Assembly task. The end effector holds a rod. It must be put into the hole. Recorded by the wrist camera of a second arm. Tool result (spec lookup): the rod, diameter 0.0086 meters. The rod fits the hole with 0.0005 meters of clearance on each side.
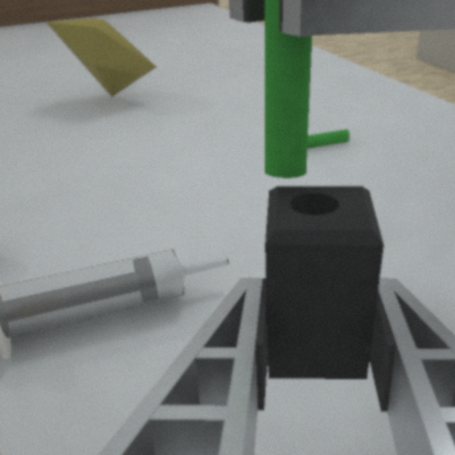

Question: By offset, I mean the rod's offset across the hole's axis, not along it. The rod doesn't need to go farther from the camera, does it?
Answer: No, it doesn't.

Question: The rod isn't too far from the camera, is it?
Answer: Yes, it is.

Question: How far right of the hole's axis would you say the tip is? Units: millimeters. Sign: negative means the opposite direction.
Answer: -5.8

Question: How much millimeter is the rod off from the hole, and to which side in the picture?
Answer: 5.8 mm to the left

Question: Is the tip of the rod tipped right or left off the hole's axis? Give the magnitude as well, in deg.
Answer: left, 1 degree

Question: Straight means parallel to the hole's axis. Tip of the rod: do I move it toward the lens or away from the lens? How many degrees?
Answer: Away from the lens, 8°
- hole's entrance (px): (314, 203)
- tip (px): (285, 172)
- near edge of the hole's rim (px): (314, 215)
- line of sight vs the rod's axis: 74 degrees
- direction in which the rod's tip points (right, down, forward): [-0.02, 0.87, 0.49]
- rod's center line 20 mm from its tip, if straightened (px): (285, 67)
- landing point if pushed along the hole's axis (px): (285, 188)
